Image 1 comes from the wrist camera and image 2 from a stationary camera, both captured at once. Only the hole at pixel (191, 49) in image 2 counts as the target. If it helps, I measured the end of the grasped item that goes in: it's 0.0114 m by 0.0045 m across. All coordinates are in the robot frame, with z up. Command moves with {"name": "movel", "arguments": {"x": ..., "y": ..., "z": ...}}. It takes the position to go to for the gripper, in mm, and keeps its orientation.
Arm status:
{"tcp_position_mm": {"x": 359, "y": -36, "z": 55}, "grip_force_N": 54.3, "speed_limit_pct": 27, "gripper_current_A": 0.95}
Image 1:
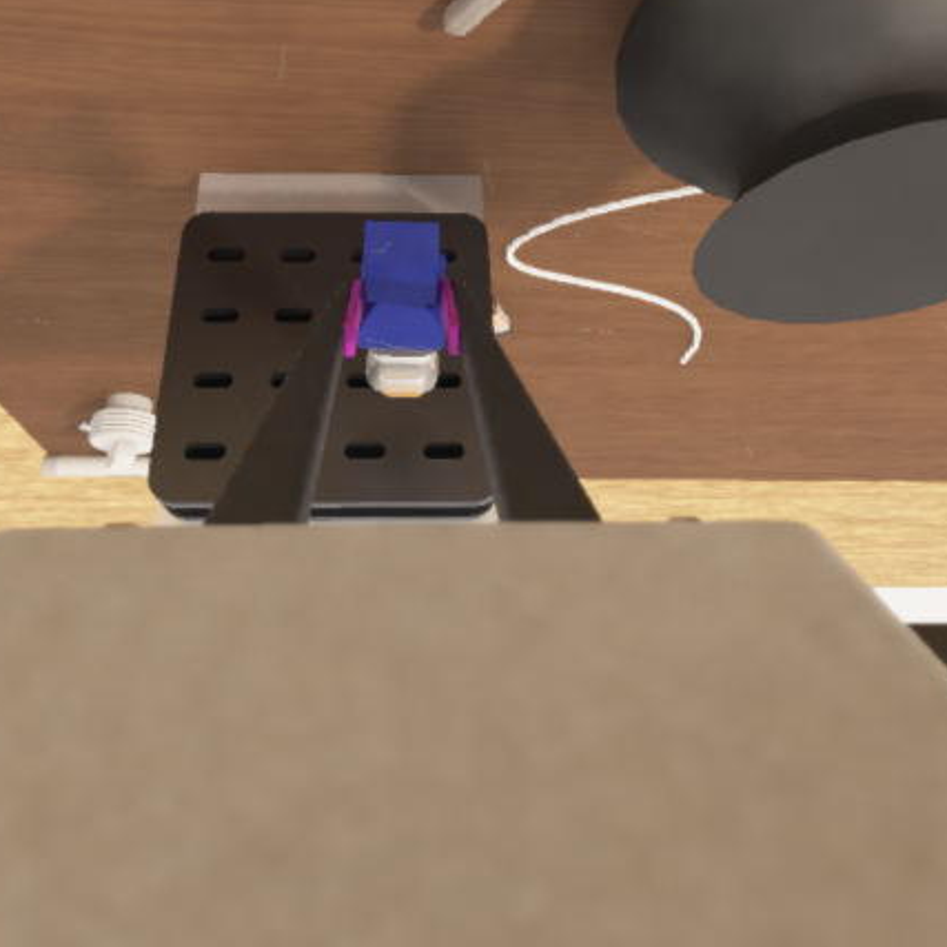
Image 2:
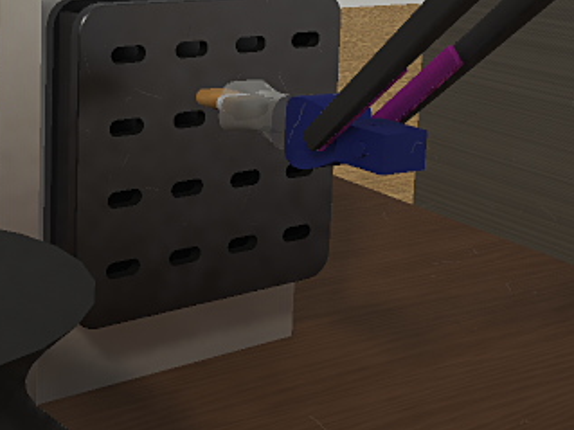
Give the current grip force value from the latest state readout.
54.3 N
